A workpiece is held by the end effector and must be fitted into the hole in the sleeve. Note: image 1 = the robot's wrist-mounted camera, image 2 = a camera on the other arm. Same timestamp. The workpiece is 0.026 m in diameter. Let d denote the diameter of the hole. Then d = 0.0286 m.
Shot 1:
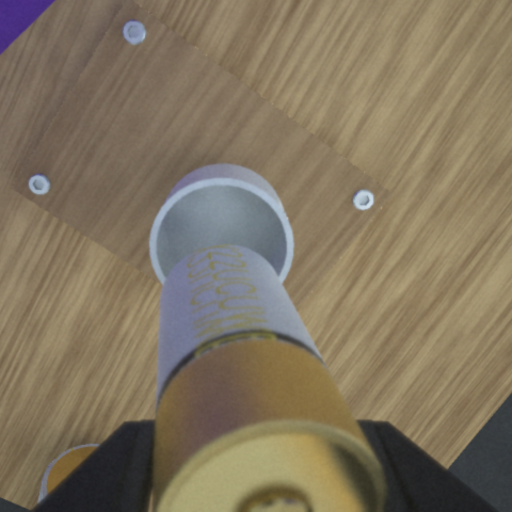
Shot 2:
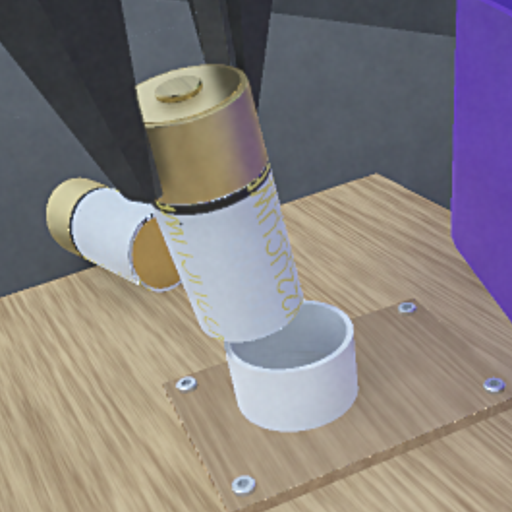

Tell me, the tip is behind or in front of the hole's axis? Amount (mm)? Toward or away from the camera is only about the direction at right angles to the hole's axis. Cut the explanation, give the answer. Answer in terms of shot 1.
10 mm behind
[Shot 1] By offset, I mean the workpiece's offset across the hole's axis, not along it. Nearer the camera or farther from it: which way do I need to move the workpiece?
Nearer the camera.
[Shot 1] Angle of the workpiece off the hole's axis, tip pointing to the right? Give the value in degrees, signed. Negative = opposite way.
-7.8
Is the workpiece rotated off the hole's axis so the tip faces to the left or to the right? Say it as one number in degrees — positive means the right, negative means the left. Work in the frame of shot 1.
-7.8
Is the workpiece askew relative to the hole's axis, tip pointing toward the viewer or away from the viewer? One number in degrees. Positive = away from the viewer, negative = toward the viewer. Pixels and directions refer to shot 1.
-0.8
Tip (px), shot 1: [221, 300]
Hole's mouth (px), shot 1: [221, 248]
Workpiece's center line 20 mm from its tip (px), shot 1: [234, 357]
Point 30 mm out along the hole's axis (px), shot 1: [217, 317]
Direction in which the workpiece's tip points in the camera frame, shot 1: [-0.14, -0.27, 0.95]
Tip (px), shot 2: [251, 307]
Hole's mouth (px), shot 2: [288, 334]
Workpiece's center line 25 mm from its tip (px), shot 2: [220, 214]
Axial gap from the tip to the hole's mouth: 5 mm
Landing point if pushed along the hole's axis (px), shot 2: [254, 326]
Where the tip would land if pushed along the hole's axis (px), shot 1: [222, 289]
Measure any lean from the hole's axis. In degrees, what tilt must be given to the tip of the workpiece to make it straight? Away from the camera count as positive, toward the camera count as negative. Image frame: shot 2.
-5.4°
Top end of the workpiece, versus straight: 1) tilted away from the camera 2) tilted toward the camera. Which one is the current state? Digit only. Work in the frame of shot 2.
2
